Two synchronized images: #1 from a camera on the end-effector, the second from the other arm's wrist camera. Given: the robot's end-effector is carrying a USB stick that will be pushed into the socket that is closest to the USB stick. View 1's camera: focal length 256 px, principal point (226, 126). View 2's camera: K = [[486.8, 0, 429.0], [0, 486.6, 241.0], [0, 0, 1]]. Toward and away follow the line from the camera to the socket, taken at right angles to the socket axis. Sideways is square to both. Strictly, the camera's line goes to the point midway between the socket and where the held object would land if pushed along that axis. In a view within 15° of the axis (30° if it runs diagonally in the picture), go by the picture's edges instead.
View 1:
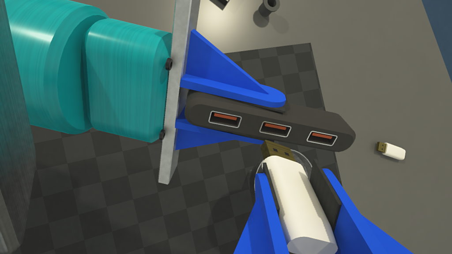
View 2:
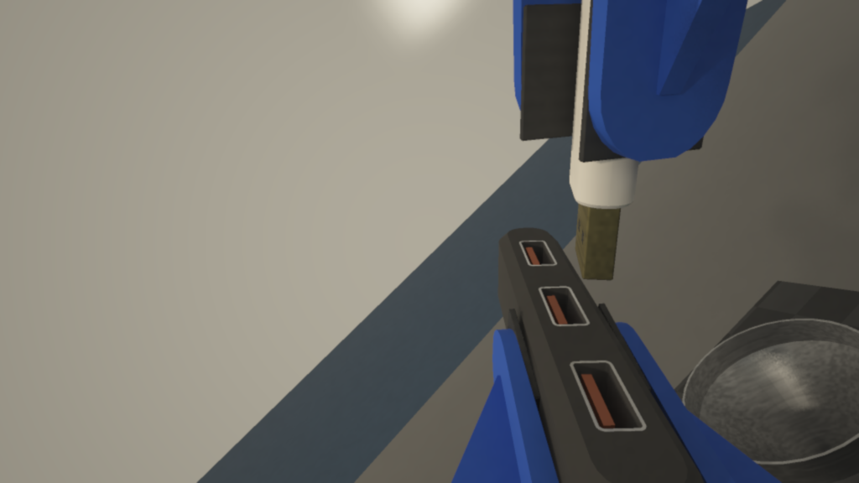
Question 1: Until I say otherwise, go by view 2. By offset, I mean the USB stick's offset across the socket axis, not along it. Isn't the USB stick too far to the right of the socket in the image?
Yes
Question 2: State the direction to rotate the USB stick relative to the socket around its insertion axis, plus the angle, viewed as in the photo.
counterclockwise, 9°
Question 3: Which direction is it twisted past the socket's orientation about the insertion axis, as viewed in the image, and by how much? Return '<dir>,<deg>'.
clockwise,9
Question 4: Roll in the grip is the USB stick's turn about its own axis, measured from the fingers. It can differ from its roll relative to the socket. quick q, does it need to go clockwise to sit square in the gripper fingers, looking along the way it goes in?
no
